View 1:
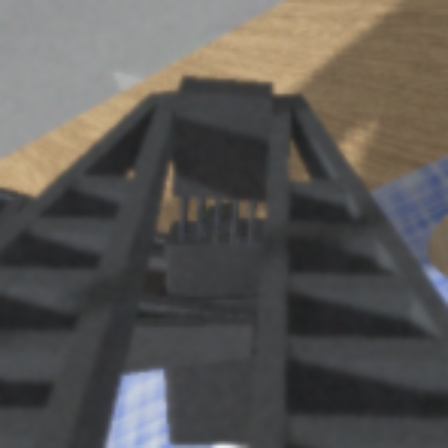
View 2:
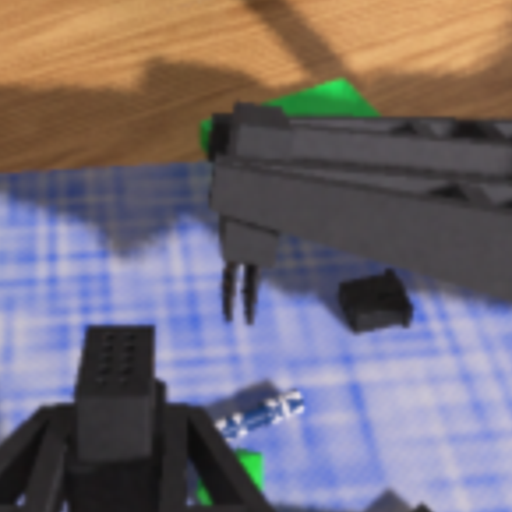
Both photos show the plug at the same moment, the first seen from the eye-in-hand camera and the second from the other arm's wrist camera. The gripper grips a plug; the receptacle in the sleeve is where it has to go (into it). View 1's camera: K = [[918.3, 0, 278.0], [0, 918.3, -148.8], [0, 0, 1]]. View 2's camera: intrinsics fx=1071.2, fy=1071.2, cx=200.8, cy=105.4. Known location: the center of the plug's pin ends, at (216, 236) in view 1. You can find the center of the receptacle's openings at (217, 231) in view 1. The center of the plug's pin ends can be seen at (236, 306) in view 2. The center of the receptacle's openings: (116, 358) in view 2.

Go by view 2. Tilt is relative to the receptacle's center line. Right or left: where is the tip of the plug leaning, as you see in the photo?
left
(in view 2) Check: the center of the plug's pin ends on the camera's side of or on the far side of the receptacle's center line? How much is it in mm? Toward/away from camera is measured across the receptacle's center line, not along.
1.4 mm to the far side
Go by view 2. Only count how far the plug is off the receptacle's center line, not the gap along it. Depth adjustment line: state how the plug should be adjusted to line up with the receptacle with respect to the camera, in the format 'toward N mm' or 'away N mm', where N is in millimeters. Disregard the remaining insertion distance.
toward 1.4 mm
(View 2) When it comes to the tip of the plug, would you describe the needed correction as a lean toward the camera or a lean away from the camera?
Away
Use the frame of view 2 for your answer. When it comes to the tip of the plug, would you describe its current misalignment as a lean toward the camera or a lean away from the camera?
Toward
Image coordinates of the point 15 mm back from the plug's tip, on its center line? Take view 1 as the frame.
(222, 143)
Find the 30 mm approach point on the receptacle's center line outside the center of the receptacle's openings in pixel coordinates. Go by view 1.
(205, 51)
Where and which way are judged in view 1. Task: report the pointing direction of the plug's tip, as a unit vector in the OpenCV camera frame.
[-0.07, 0.98, 0.18]
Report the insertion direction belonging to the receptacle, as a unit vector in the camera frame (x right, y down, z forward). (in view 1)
[0.06, 1.00, 0.05]
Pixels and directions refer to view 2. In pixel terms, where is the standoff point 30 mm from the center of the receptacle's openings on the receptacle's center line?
(109, 122)
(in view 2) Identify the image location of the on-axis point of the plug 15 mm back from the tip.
(253, 186)
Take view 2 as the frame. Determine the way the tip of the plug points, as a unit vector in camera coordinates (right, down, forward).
[-0.12, 0.98, 0.18]
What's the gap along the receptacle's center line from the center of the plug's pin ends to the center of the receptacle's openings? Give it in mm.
6.0 mm
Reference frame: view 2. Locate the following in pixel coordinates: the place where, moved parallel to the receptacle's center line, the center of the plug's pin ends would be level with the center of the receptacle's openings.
(235, 350)
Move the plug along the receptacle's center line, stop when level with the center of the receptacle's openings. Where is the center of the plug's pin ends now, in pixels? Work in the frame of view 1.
(219, 275)
